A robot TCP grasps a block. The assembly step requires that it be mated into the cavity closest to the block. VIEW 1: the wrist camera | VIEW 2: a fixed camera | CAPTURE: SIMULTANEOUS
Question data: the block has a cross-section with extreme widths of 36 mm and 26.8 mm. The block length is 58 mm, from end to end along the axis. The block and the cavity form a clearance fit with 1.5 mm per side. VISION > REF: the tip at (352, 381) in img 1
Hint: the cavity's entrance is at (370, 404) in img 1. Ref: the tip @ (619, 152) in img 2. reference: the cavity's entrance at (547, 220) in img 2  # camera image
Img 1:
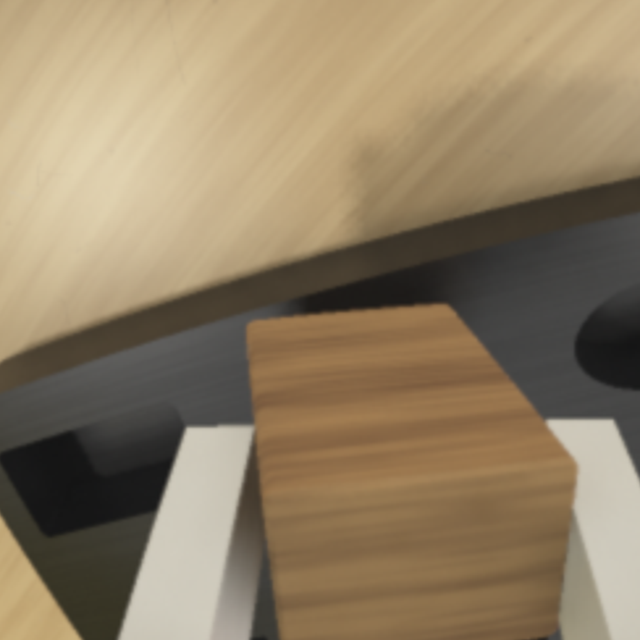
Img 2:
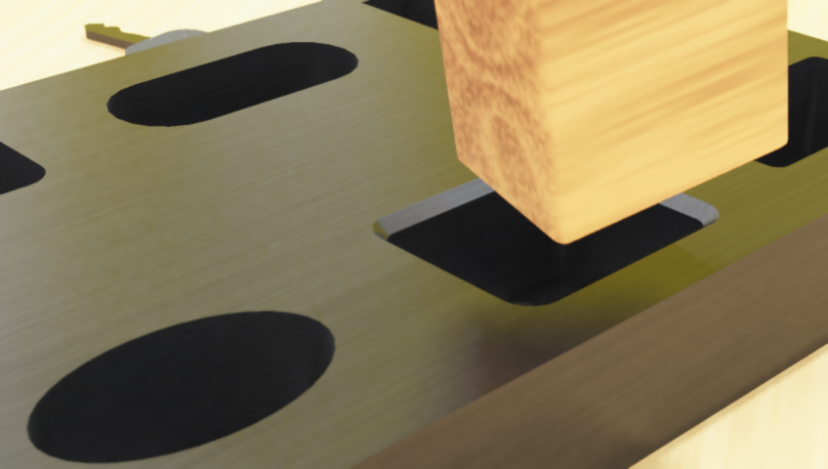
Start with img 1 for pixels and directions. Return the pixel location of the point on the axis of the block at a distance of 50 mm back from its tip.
(412, 536)

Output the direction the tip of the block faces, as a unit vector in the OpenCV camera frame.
[-0.17, -0.50, 0.85]

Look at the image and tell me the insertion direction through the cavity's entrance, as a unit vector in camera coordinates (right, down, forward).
[0.01, -0.56, 0.83]

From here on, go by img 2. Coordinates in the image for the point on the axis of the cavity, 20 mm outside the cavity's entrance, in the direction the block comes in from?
(553, 90)

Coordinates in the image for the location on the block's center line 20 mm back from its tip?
(609, 18)

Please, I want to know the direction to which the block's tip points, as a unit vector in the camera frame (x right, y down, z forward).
[0.14, 0.81, 0.57]

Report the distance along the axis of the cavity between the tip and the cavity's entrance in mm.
15.2 mm

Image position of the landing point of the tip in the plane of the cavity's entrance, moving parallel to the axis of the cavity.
(612, 253)

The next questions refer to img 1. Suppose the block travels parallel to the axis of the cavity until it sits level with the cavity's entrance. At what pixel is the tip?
(355, 346)

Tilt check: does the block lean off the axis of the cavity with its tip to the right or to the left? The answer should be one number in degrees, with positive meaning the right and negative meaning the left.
-11

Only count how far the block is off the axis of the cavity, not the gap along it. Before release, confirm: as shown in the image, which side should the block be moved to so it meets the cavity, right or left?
Right

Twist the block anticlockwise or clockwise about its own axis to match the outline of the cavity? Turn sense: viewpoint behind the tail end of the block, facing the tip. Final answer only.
anticlockwise

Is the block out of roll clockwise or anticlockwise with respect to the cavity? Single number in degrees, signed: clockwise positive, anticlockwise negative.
15

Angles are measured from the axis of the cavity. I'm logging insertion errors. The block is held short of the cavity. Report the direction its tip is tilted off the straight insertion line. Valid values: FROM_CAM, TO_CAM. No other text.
FROM_CAM

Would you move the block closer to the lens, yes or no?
No

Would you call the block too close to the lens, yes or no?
Yes

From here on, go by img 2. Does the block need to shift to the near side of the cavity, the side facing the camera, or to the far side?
far

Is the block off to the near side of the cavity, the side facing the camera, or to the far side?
near

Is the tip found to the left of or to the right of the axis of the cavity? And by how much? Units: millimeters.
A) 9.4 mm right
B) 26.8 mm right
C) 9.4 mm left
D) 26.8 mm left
A

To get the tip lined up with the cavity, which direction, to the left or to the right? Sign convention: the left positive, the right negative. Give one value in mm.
9.4
